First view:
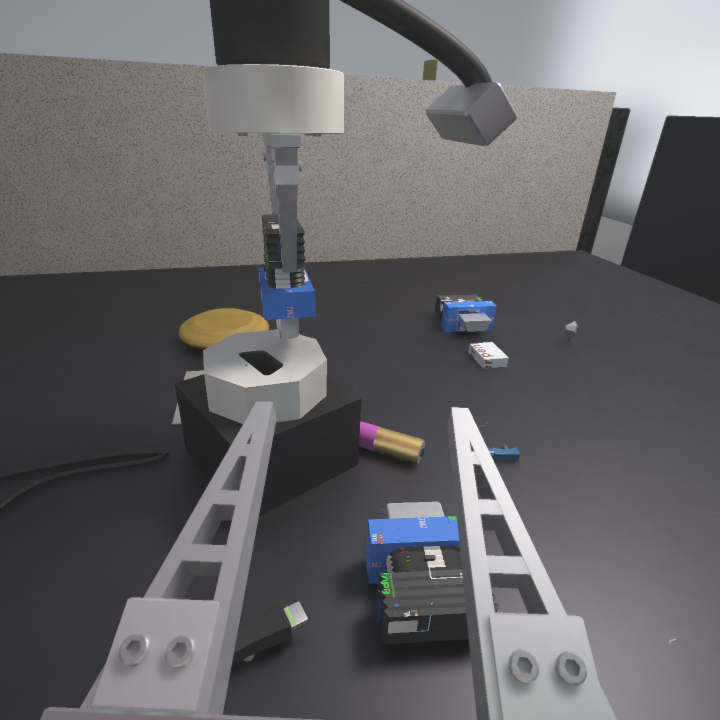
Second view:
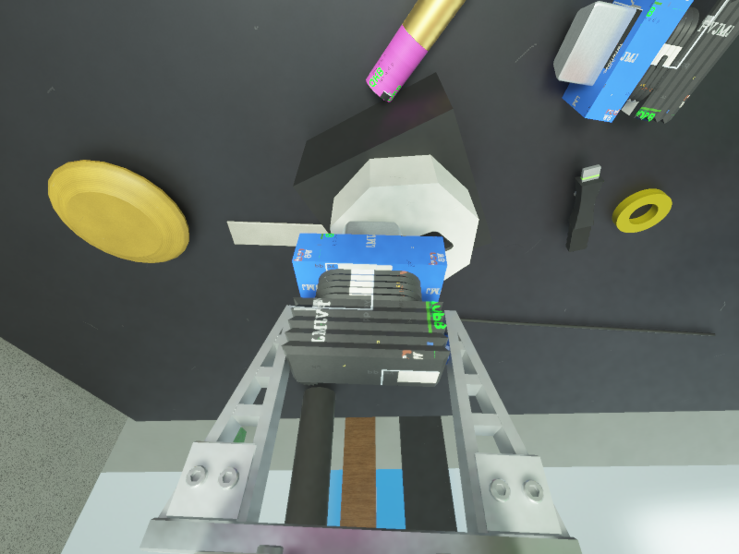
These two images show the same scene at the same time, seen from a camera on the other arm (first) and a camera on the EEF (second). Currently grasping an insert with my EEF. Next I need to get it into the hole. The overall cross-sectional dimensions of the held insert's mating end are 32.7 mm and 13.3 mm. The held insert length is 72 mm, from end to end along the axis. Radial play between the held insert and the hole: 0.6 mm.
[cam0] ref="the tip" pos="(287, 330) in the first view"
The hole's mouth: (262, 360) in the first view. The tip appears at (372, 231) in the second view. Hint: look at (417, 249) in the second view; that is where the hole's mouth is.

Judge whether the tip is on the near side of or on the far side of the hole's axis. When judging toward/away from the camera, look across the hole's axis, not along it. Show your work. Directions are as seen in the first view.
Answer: The first view: tip at (287, 330), hole at (262, 360)
The second view: tip at (372, 231), hole at (417, 249)
Let g be the gap along the axis, d the offset away from the first view's camera, and s the offset to the right in the first view
s ≈ 17.1 mm
In the first view it looks 19.0 mm out along the axis: 0.88 g + 0.47 d - 0.02 s = 19.0
In the second view it looks -20.4 mm across the axis (right is positive): -0.96 d + 0.26 s = -20.4
Solving: g = 8.2 mm, d = 25.9 mm
Answer: far side
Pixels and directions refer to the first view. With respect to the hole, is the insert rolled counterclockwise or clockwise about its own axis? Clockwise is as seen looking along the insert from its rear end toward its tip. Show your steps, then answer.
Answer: Across its tip, its midline runs from (278, 331) to (297, 330)
Matched to the hole, that would run from (279, 333) to (295, 328)
So it's rolled about 27° clockwise
Answer: clockwise
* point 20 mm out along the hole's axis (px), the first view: (260, 331)
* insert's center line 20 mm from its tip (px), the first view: (286, 302)
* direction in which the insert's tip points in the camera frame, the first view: [-0.01, 0.90, 0.44]
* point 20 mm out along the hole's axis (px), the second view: (421, 276)
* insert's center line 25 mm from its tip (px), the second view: (370, 269)
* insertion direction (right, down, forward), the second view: [0.00, -0.73, 0.68]
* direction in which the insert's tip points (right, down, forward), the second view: [0.04, -0.74, 0.67]
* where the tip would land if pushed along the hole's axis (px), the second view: (372, 221)
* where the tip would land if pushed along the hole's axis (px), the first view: (288, 341)
